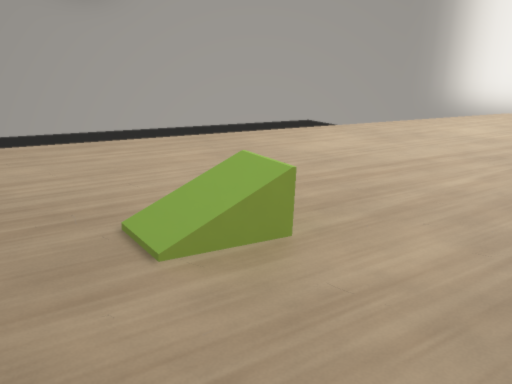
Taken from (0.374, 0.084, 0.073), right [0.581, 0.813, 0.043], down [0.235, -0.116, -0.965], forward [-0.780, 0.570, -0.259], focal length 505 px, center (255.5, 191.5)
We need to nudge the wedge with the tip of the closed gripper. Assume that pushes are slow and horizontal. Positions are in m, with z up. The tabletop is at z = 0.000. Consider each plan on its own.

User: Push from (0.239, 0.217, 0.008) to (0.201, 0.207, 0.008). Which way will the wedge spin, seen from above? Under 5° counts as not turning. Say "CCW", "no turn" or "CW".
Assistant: CCW

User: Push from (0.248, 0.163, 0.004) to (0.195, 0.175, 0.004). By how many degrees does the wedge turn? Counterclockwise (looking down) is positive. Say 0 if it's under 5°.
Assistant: -39

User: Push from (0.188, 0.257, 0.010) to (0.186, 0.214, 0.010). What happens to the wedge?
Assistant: It slides, and turns counterclockwise by about 15° (seen from above).
